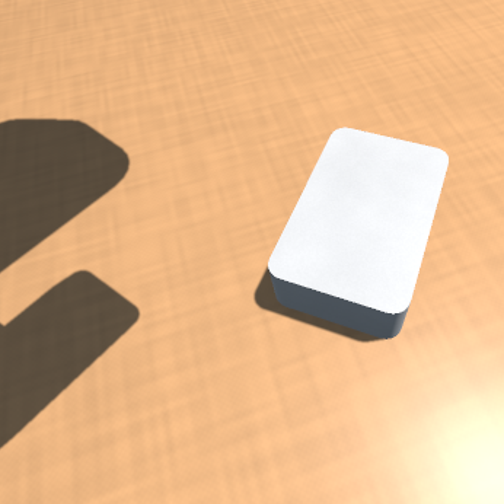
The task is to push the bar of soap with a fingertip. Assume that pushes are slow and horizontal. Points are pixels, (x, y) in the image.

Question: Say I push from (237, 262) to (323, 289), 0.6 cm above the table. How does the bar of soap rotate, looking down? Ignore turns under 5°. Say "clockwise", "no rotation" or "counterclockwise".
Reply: counterclockwise

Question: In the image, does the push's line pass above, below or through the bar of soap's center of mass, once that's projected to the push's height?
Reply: Below it

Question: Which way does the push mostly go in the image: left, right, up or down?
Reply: right
